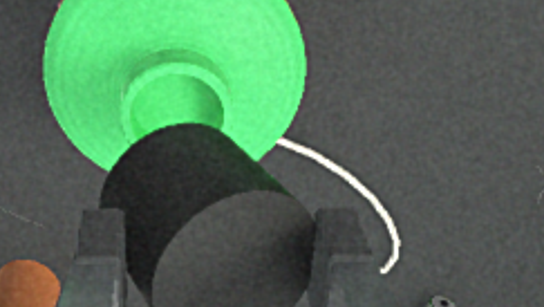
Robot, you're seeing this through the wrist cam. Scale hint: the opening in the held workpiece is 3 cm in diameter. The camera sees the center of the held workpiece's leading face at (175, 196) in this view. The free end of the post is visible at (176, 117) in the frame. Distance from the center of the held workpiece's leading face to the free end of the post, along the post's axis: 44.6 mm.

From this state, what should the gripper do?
Swing the held workpiece's tail end 22° left, pivoting on its leading end. Shift the held workpiece 1.1 mm right and 3.6 mm farther from the camera. Then guide it straight on.
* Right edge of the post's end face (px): (232, 115)
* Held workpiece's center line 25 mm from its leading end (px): (228, 260)
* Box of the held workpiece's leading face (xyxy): [98, 122, 247, 264]
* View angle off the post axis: 26°
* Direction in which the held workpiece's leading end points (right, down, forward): [-0.33, -0.51, 0.79]
